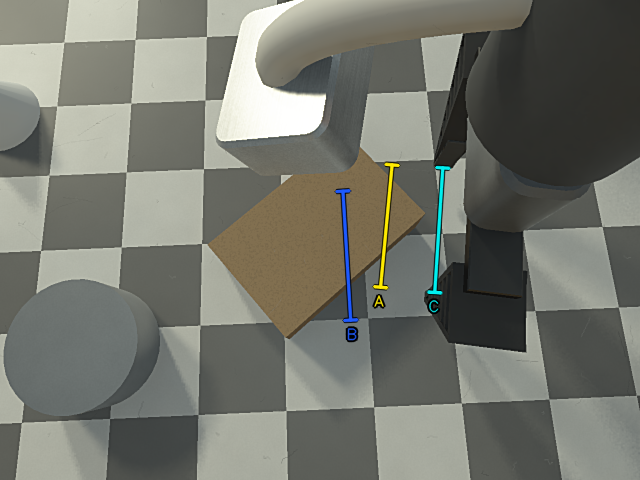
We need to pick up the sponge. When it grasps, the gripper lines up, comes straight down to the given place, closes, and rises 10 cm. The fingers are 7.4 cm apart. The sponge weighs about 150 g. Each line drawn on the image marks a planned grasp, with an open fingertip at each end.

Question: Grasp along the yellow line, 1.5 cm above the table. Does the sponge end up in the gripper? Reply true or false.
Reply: false
